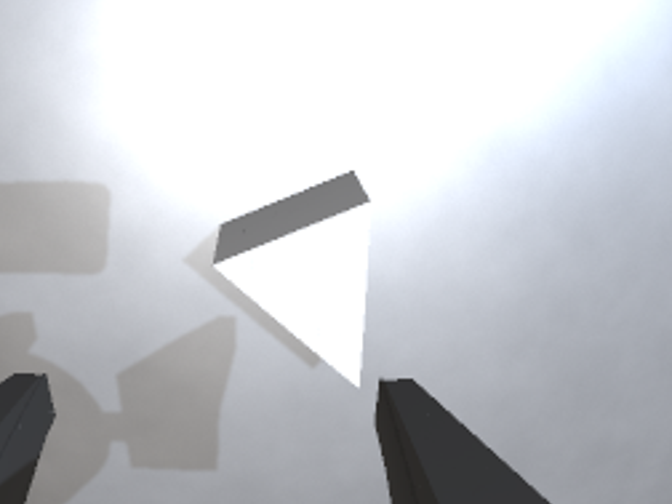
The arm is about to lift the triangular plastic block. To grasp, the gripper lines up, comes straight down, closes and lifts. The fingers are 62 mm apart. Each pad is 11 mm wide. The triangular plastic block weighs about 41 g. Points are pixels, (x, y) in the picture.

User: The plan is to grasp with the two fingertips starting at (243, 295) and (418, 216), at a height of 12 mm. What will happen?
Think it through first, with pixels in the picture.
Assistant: Way in: clear.
The fingers overlap it by 22 mm from their tips.
Width at the pads: 36 mm
Once gripped, the pads press on it about 25° from head-on.
Weight: about 41 g
Center of mass: (311, 266), 2 mm horizontally from the middle of where it's gripped
The pads can hold that.
Answer: It's held firmly, and lifts cleanly.
